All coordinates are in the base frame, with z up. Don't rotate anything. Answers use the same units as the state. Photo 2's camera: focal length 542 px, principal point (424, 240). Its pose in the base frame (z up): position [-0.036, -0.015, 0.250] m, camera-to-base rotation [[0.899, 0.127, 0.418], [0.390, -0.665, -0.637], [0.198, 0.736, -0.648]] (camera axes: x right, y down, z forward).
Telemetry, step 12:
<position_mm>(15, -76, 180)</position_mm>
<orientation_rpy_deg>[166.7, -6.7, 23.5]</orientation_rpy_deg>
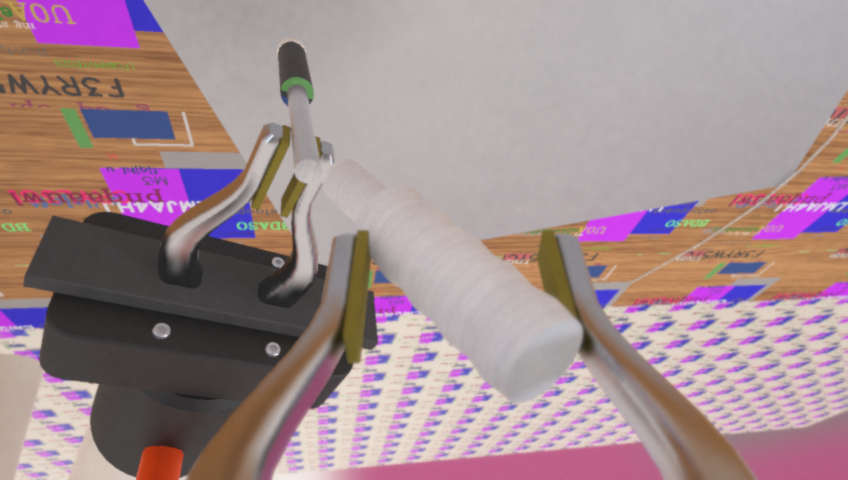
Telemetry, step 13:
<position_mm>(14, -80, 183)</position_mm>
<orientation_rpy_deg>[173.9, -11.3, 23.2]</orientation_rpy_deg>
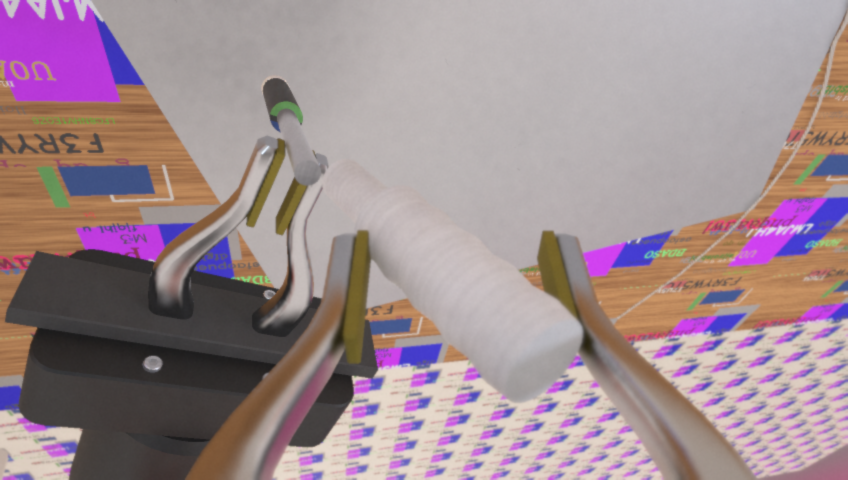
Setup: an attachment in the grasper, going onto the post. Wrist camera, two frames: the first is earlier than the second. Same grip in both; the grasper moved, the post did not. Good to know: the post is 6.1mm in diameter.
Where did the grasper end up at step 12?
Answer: (15, -76, 180)

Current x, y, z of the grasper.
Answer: (14, -80, 183)
